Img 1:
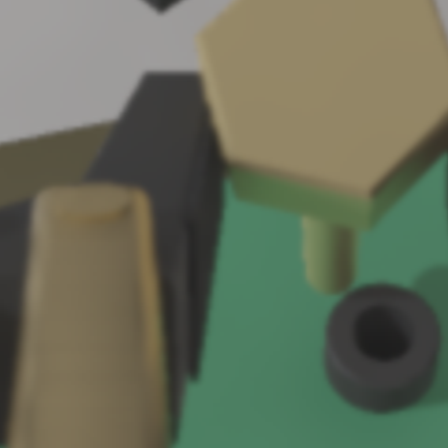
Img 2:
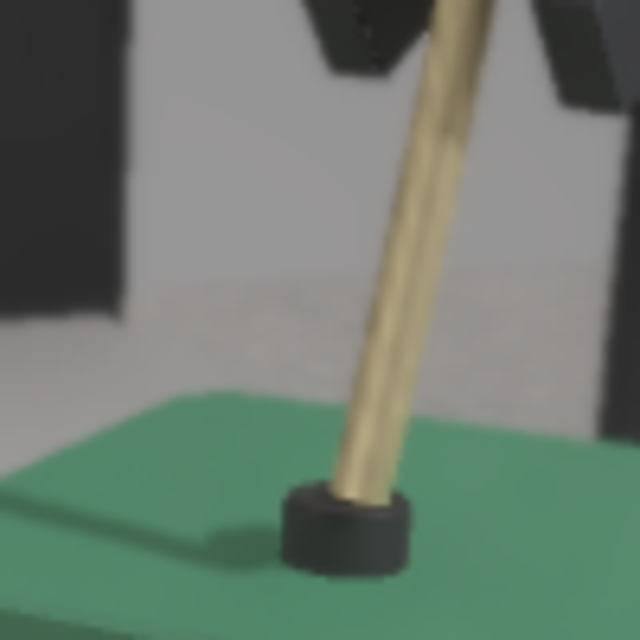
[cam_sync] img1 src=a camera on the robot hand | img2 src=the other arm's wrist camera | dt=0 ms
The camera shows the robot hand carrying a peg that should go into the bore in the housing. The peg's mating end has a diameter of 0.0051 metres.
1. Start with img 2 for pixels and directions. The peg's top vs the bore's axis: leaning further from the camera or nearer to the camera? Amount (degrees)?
Further, 11.0°
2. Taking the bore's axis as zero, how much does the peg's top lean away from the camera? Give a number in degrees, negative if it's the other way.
11.0
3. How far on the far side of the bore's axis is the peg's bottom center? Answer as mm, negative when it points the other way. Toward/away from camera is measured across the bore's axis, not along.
-8
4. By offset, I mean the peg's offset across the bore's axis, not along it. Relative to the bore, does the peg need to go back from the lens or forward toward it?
Back from the lens, 8 mm.
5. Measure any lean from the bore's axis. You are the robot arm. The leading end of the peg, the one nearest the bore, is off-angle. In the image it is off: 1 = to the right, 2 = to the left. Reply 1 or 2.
2
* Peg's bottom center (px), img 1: (332, 269)
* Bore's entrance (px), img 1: (383, 332)
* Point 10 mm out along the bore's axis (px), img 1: (388, 282)
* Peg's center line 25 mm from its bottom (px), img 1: (331, 192)
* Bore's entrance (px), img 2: (348, 496)
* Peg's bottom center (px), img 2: (358, 499)
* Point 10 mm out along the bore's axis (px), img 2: (354, 384)
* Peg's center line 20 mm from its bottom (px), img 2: (410, 264)
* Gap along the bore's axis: 2 mm
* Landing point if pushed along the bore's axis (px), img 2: (357, 521)
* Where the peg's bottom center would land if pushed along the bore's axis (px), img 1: (331, 279)
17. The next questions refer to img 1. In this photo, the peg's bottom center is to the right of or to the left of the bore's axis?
Left
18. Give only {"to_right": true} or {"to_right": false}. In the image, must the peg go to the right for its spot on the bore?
{"to_right": true}
